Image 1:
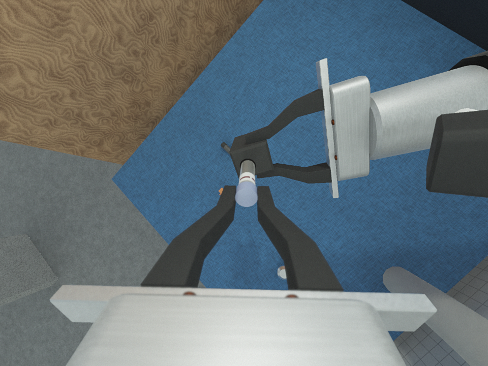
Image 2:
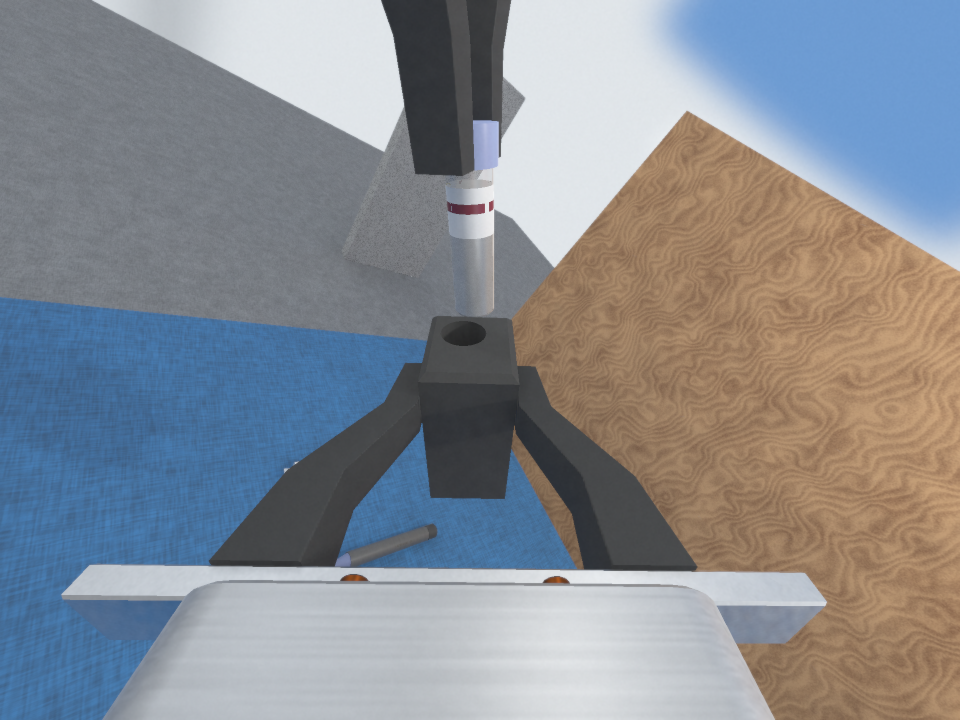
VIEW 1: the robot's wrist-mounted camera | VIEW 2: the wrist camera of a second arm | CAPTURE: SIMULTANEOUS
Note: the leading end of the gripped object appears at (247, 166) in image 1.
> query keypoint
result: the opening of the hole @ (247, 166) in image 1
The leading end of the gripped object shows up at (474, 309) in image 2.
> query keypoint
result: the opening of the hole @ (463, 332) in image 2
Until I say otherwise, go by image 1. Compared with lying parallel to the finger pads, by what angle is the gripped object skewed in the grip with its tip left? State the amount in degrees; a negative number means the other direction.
0
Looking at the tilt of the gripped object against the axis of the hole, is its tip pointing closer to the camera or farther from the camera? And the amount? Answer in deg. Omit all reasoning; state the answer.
closer, 3 degrees
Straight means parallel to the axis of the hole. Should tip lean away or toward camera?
away
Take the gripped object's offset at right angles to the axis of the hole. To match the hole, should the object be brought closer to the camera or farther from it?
Farther
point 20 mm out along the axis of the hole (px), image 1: (247, 174)
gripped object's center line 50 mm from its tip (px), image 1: (246, 195)
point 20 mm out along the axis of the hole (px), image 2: (463, 282)
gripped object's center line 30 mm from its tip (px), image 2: (471, 217)
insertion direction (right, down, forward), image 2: [-0.04, 0.79, 0.62]
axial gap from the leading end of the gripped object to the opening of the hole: 10.8 mm
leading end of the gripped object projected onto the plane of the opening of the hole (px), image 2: (474, 335)
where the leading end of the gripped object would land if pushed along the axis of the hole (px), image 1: (248, 162)
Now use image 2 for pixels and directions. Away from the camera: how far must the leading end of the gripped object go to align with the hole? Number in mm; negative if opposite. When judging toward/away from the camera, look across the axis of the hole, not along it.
1.7
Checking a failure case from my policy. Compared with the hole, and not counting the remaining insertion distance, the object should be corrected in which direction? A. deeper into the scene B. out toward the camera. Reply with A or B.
A
